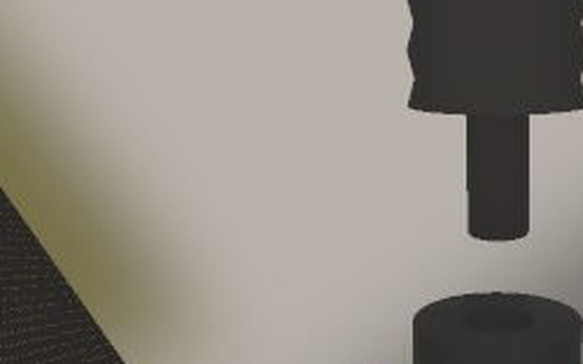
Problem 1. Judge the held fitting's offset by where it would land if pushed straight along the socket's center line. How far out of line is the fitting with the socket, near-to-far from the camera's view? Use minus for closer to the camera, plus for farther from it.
+11.3 mm
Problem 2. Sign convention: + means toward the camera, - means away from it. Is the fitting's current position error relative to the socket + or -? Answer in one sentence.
The error is -.
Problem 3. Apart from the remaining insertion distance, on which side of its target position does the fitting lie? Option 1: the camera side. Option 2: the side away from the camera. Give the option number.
2
